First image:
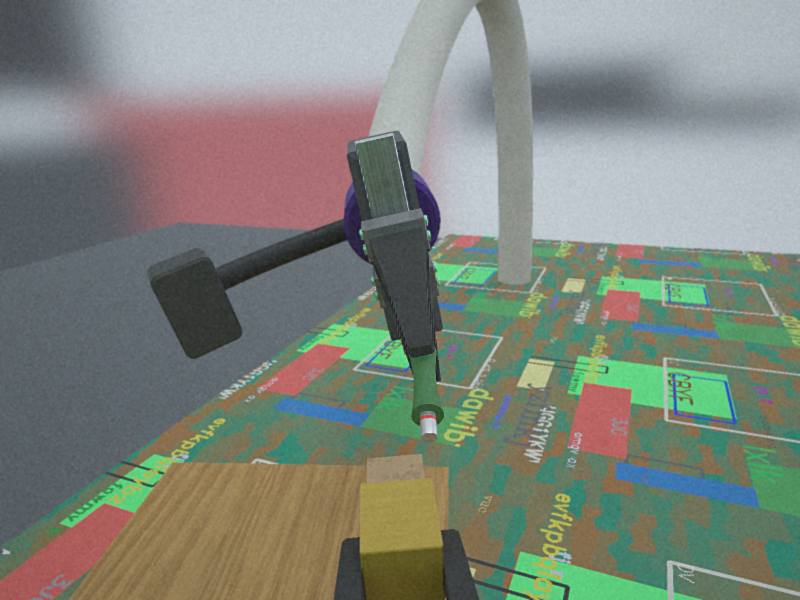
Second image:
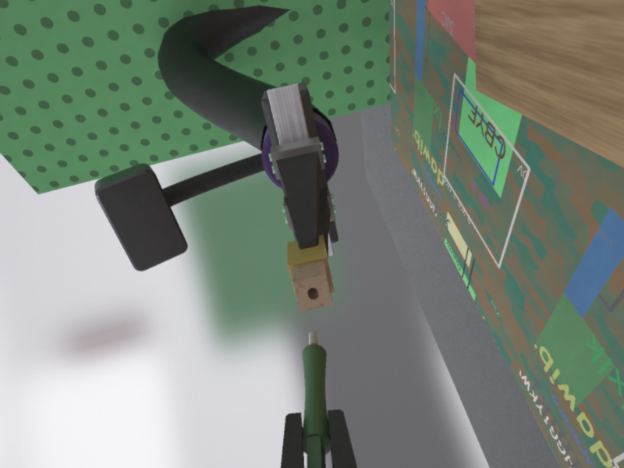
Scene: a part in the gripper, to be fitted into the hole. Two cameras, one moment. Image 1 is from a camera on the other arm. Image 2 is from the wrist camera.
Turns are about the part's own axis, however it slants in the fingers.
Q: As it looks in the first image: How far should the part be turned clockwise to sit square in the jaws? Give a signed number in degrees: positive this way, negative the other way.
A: -8

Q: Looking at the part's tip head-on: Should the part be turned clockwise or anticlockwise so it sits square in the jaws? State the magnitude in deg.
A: 8° anticlockwise

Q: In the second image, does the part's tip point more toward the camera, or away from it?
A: Away

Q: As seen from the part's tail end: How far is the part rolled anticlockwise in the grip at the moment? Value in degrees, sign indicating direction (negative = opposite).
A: +8
